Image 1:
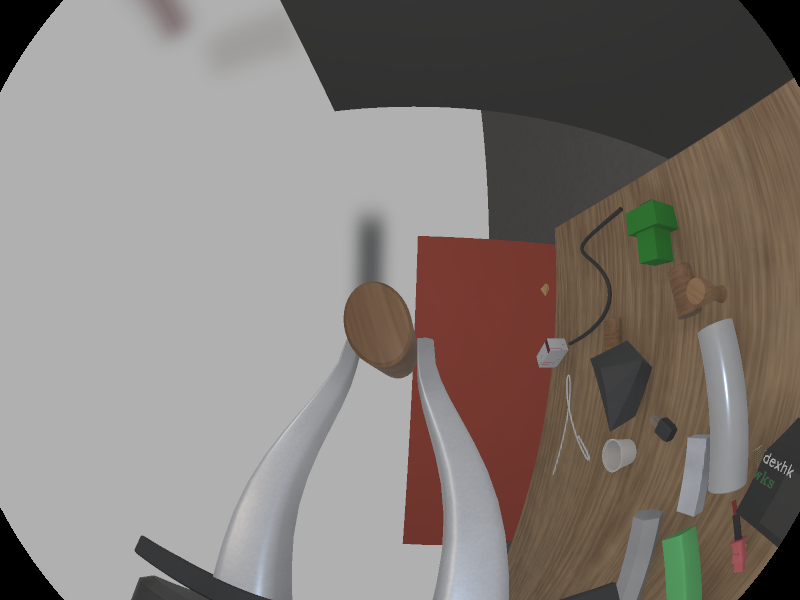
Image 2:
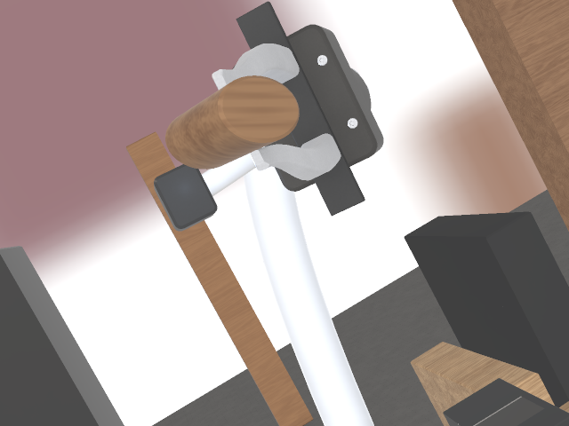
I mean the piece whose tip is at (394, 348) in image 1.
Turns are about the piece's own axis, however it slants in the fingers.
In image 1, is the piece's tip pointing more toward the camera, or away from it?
away

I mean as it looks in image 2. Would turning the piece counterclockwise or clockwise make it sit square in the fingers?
counterclockwise

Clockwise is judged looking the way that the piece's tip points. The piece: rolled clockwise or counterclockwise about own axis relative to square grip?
counterclockwise
